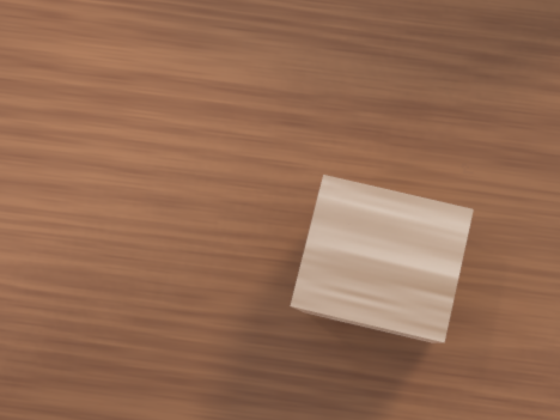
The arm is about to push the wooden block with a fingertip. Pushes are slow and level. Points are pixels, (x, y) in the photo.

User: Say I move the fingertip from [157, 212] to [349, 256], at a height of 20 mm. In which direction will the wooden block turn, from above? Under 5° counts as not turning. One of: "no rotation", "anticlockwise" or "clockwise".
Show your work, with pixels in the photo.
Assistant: In the photo, it goes mostly right.
The center of mass is at [382, 265].
The push's line passes through the center of mass.
Pushing right, through the center of mass, slides it with almost no turn.
Answer: no rotation
